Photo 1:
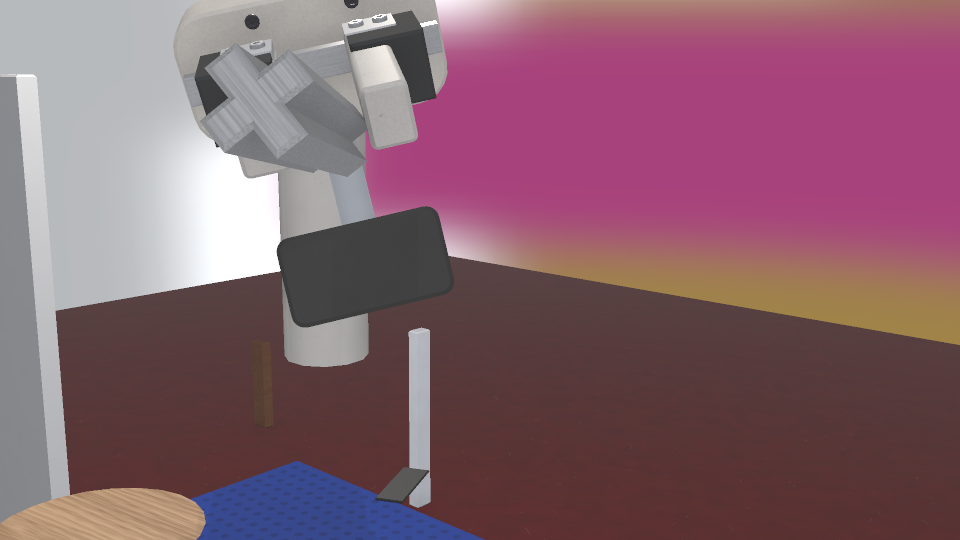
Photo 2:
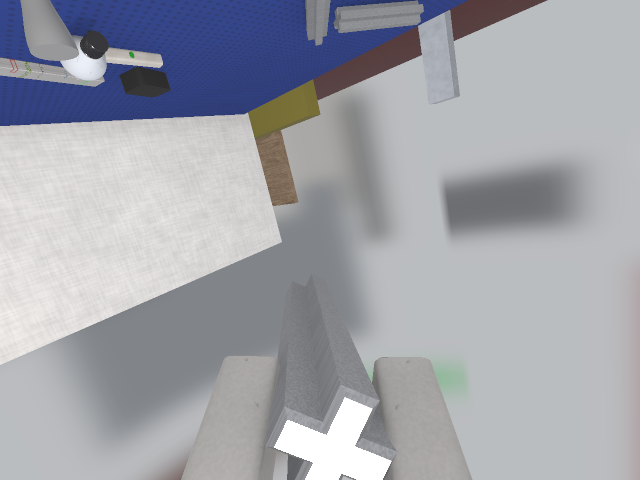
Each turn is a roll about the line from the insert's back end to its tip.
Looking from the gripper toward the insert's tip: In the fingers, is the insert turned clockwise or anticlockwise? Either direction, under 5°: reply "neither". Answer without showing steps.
Clockwise

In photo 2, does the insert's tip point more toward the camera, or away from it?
Away
